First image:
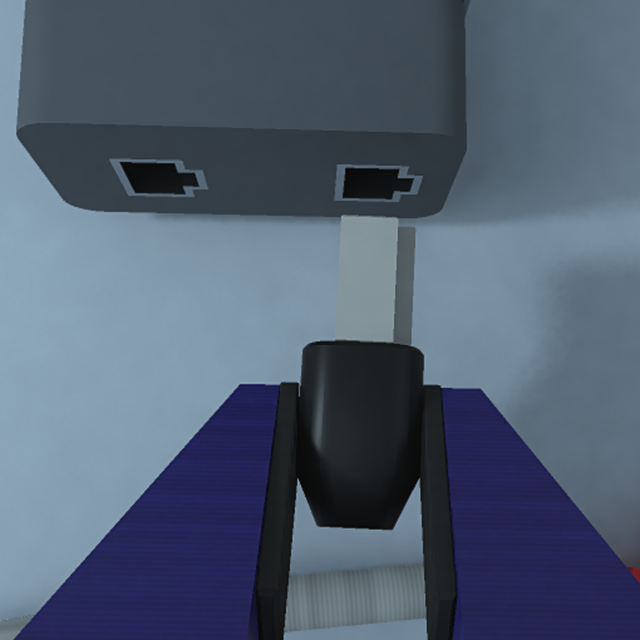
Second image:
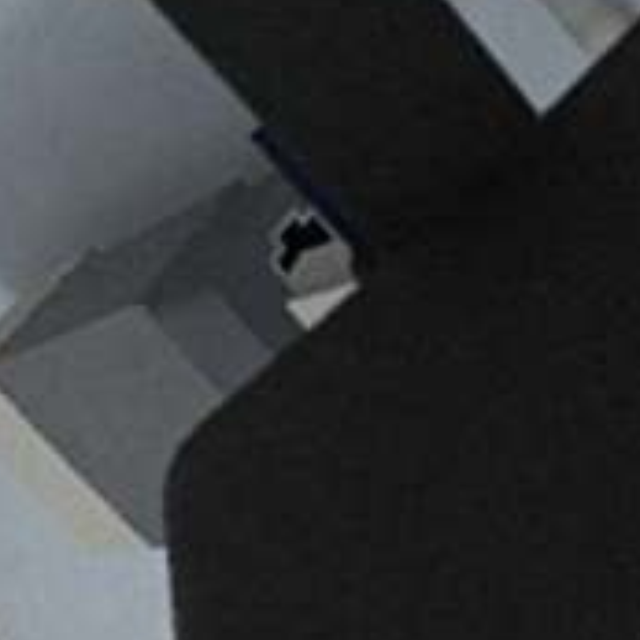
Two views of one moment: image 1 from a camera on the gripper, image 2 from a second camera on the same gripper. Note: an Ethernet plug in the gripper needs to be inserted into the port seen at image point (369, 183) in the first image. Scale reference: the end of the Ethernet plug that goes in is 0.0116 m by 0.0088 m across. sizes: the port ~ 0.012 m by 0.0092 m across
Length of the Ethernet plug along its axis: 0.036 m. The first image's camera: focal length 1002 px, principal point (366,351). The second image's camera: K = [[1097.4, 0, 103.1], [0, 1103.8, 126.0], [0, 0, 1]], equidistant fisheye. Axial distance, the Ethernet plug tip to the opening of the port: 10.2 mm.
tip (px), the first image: (369,230)
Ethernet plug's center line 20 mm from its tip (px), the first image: (361,393)
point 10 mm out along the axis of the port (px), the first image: (369,255)
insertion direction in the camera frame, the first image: [0.01, -0.98, 0.18]
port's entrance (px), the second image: (308,253)
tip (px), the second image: (317,292)
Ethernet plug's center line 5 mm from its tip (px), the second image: (340,285)
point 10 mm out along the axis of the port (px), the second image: (350,236)
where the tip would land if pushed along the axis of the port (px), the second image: (274,308)
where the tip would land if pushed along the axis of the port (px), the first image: (369,150)
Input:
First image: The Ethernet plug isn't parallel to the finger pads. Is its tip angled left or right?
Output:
right
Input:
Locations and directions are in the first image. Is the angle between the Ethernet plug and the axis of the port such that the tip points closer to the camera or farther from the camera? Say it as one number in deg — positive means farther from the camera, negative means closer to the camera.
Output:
0
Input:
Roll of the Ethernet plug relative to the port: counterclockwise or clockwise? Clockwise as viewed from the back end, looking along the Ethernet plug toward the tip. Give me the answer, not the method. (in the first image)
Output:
counterclockwise
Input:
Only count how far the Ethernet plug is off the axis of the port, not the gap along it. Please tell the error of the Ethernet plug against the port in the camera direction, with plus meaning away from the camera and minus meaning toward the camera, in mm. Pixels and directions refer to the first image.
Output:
-12 mm
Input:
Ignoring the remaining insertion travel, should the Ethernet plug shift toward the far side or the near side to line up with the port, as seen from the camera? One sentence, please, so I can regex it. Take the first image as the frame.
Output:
It should shift toward the far side.
